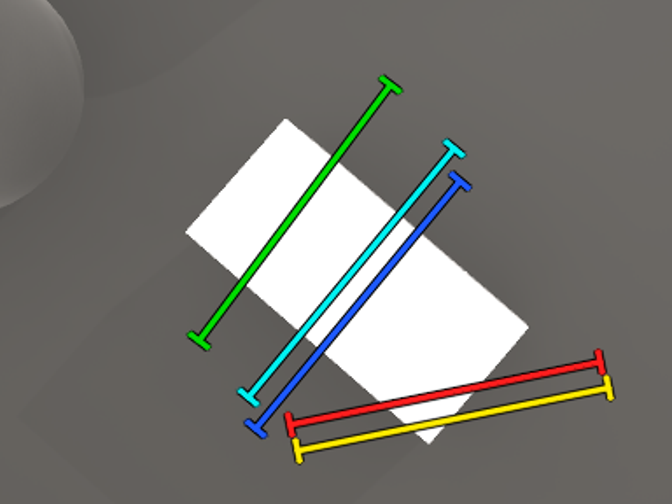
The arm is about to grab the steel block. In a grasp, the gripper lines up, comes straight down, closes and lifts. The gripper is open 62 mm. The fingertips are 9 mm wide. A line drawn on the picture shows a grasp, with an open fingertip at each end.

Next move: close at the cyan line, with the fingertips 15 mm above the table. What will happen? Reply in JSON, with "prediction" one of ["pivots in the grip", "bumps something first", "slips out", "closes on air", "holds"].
{"prediction": "holds"}
